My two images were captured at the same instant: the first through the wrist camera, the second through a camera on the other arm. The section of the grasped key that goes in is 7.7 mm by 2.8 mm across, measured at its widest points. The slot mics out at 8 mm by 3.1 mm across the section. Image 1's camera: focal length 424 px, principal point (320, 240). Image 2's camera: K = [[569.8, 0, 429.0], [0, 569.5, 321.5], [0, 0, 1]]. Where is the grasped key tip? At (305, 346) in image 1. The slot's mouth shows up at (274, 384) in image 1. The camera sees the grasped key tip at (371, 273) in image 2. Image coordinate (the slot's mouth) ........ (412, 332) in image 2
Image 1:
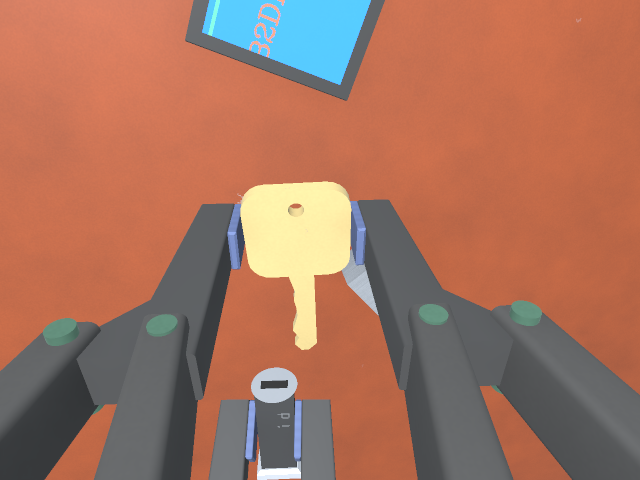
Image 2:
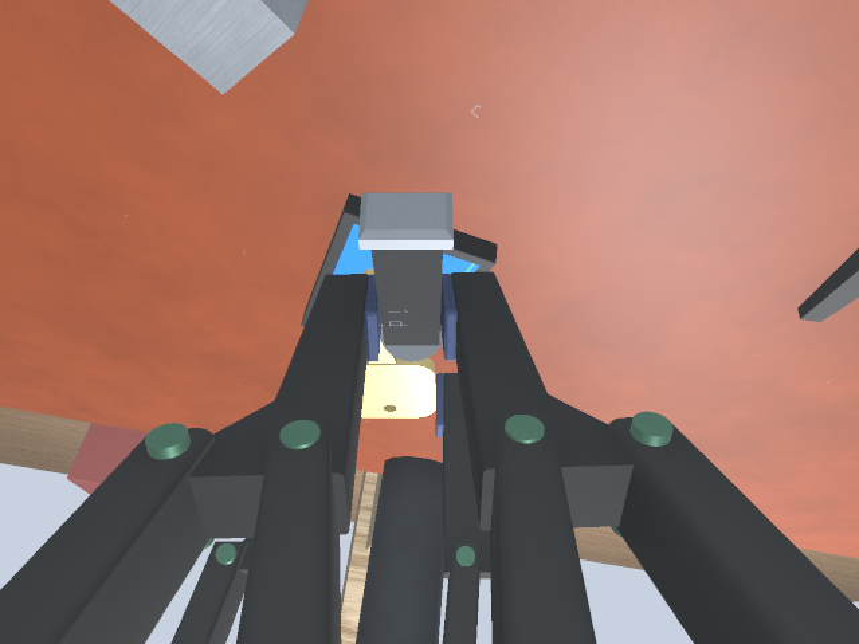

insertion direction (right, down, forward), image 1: [0.00, 0.89, 0.46]
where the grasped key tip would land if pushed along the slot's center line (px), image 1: (305, 347)
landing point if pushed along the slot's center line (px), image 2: (371, 272)
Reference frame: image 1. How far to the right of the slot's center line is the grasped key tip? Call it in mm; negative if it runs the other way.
10.2
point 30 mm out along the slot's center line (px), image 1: (268, 301)
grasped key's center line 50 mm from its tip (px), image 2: (389, 393)
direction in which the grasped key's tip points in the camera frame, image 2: [-0.03, -0.64, -0.76]
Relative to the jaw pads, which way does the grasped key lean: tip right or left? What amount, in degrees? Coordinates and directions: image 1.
right, 2°
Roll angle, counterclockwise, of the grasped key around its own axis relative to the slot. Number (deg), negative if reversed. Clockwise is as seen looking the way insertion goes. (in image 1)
1
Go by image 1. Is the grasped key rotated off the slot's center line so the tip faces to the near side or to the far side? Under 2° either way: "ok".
far side
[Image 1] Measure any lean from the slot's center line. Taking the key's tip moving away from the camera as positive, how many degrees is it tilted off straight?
10°
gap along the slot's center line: 0.4 mm
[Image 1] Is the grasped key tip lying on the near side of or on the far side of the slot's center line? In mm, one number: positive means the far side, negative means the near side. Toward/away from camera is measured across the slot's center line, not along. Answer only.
15.2
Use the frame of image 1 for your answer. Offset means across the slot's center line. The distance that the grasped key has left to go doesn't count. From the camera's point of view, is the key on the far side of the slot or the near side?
The far side
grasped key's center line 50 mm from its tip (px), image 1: (296, 222)
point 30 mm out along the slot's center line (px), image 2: (414, 388)
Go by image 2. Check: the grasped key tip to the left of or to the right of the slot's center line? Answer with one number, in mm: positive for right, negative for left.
-7.5
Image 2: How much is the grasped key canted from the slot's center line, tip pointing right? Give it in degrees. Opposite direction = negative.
0
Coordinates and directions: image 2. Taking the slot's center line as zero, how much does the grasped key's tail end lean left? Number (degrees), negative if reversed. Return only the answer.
0
